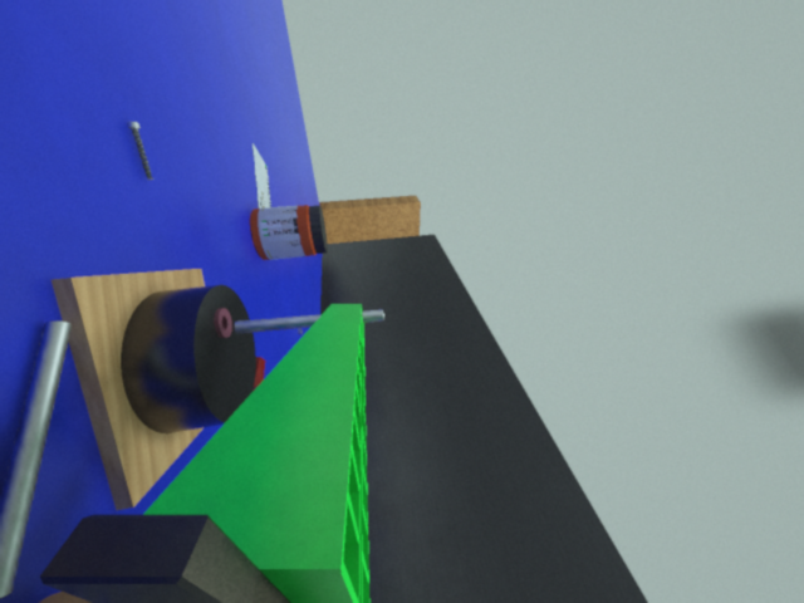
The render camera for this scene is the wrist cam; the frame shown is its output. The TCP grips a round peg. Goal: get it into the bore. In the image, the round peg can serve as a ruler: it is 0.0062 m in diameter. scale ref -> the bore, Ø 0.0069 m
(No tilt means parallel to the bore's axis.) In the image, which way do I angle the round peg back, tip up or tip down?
Tip down
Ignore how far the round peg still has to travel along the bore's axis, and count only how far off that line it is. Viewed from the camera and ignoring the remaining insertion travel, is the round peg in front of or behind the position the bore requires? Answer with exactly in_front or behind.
in_front
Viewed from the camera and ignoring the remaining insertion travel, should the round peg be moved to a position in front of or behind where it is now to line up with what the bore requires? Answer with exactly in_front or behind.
behind
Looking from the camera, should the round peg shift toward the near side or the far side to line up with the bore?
Far side
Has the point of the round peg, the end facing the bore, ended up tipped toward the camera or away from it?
Toward the camera
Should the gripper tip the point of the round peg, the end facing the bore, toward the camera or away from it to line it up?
Away from it
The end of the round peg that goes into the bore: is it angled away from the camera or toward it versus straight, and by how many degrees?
Toward the camera, 1.8°
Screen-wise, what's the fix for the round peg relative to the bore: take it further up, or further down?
Take it further up on the screen.
